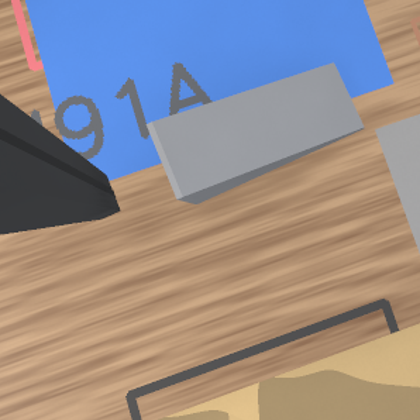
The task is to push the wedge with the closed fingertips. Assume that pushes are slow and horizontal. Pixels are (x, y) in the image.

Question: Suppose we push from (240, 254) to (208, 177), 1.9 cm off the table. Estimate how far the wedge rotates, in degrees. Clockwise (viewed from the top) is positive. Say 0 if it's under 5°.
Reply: 13

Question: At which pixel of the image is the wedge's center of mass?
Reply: (240, 139)

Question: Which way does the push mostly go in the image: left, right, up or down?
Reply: up
